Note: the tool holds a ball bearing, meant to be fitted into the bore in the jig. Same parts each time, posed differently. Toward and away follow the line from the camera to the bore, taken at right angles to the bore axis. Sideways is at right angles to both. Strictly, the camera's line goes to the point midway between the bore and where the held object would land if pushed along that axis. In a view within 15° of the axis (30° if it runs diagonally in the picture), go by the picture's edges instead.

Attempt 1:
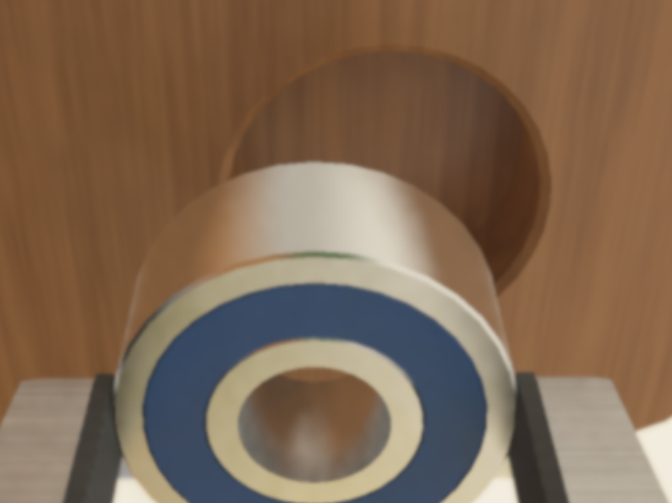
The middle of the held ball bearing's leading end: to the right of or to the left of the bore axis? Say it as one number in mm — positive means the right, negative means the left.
-7.3

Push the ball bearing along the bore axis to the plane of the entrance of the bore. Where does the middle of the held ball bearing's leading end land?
[313, 208]

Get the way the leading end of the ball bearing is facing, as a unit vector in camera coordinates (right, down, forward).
[0.01, -0.65, 0.76]

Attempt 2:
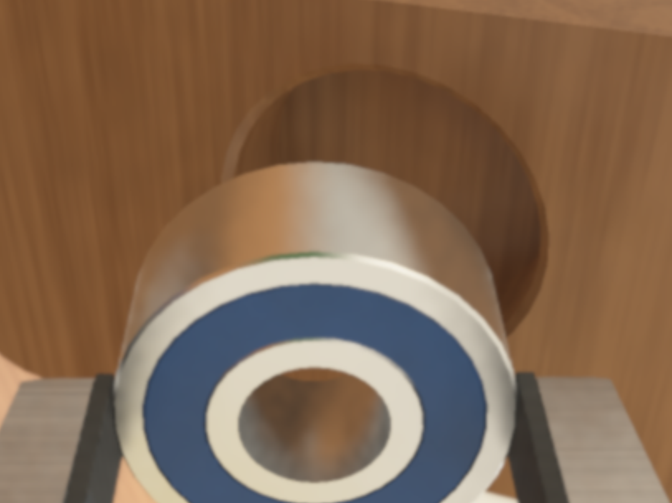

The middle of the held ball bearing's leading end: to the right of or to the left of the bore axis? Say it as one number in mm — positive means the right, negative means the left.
0.0

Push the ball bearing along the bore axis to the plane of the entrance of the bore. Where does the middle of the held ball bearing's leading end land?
[376, 231]

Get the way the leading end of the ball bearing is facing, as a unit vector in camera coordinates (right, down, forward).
[0.01, -0.66, 0.76]

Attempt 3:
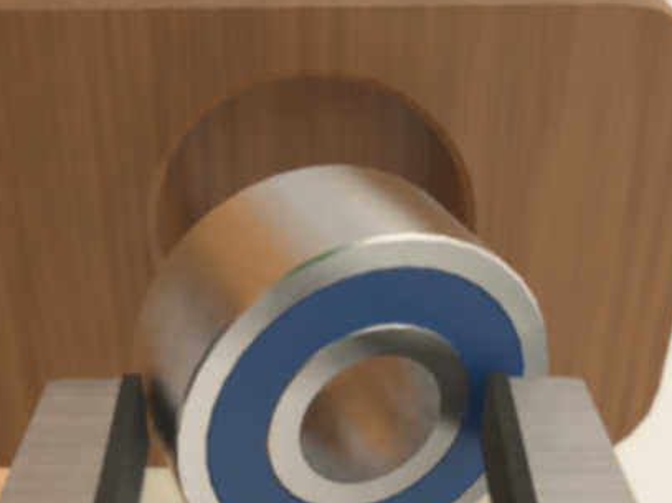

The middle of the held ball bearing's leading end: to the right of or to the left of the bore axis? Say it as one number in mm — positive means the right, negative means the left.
0.0

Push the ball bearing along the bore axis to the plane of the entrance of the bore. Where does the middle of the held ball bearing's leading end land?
[310, 232]

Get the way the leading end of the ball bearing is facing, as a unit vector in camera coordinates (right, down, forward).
[-0.34, -0.55, 0.76]

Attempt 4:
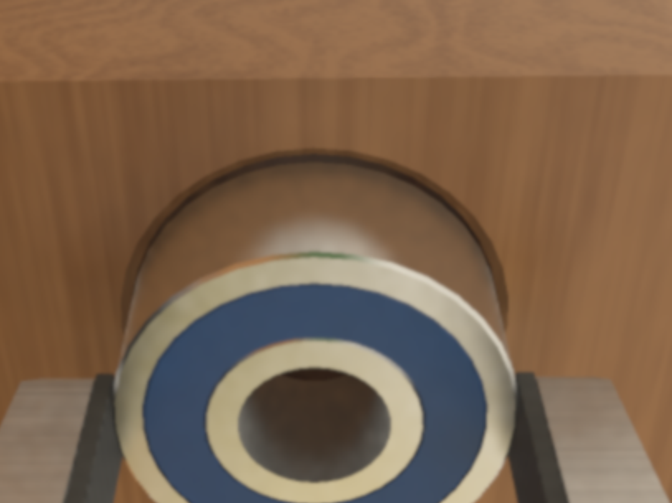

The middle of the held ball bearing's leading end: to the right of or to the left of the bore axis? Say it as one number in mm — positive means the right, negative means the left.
0.0

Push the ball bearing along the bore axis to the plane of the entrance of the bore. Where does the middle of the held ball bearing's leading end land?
[314, 326]

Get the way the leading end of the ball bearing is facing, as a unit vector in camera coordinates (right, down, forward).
[0.01, -0.66, 0.76]

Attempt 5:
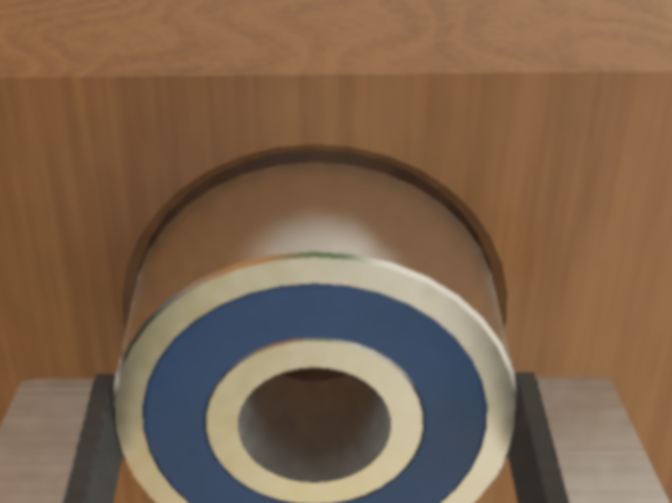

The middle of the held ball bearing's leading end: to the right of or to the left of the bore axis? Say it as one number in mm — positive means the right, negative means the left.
0.0

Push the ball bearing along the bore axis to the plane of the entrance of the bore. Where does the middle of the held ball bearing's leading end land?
[314, 321]

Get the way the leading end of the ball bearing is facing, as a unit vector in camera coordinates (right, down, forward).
[0.01, -0.66, 0.76]

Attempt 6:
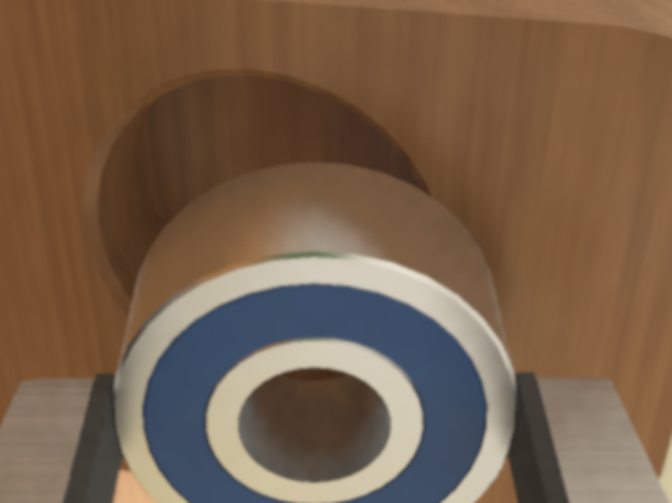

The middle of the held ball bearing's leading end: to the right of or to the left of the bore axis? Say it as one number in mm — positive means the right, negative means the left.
+7.5

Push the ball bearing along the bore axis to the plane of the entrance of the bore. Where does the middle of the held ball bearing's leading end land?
[329, 289]

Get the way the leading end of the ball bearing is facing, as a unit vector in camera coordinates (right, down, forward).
[0.01, -0.66, 0.76]

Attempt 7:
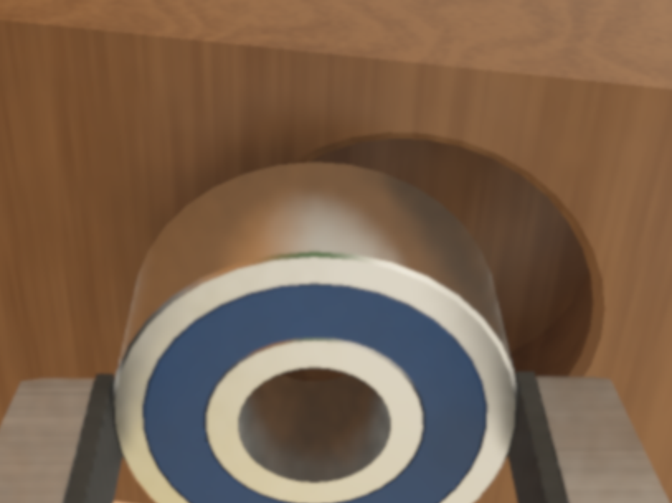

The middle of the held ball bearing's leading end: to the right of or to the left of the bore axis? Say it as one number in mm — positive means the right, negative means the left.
-7.6

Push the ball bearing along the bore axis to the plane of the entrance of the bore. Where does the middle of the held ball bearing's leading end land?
[323, 302]

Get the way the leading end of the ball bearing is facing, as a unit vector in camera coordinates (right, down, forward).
[0.01, -0.66, 0.76]

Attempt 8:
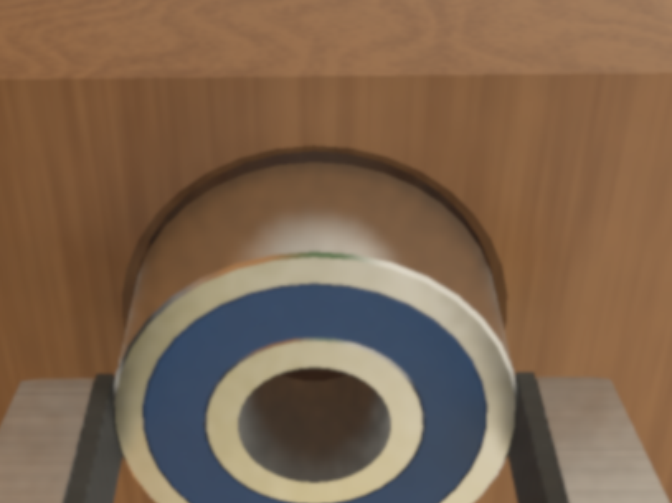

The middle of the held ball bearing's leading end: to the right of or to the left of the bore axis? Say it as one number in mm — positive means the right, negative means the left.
0.0

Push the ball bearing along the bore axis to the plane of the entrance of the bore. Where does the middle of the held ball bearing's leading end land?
[314, 322]

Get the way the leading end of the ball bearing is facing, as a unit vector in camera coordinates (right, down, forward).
[0.01, -0.66, 0.76]
